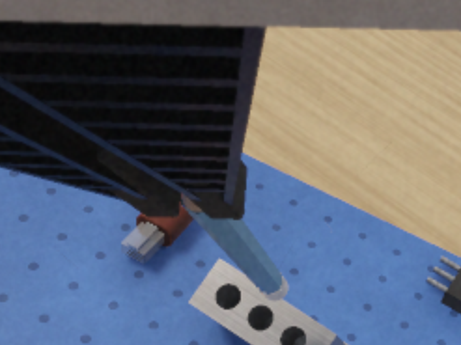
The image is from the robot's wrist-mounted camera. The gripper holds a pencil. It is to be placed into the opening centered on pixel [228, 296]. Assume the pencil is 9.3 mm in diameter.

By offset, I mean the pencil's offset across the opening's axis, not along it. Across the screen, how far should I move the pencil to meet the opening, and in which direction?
22 mm to the left

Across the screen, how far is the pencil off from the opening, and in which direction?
22 mm to the right

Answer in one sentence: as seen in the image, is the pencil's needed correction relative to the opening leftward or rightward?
Its needed correction is leftward.

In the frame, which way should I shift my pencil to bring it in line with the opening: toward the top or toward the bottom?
top

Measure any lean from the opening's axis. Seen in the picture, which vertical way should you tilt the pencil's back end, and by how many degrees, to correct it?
Down, 2°

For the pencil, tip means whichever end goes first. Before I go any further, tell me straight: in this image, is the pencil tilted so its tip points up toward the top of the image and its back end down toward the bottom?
No

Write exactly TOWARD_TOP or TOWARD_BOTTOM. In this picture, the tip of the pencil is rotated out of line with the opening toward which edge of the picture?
TOWARD_BOTTOM
